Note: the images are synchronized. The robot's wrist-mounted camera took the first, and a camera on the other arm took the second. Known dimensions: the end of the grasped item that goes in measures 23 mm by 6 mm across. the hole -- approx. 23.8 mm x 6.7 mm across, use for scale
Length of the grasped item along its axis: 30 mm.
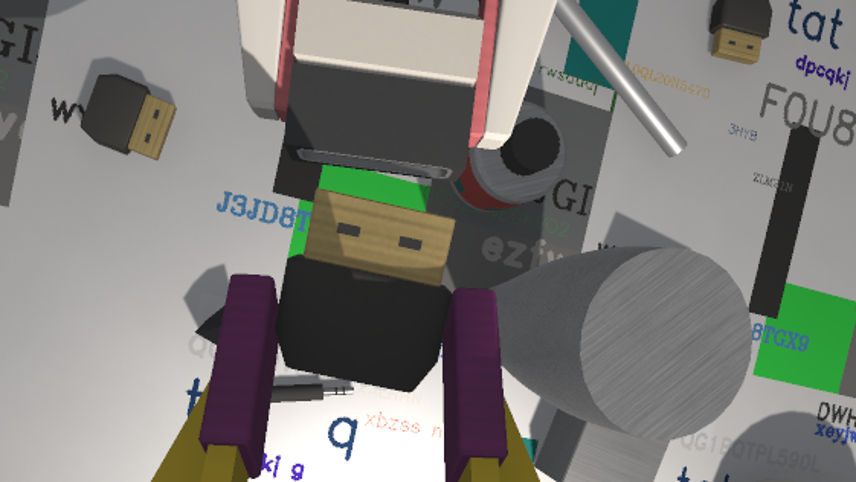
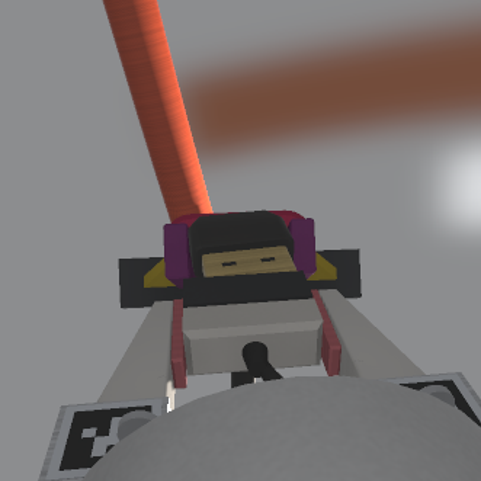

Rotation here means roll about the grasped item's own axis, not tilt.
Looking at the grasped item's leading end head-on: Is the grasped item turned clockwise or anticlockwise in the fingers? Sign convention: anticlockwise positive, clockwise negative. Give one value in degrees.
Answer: -1
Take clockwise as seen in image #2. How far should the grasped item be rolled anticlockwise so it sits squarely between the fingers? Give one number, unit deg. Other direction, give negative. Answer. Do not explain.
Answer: 1
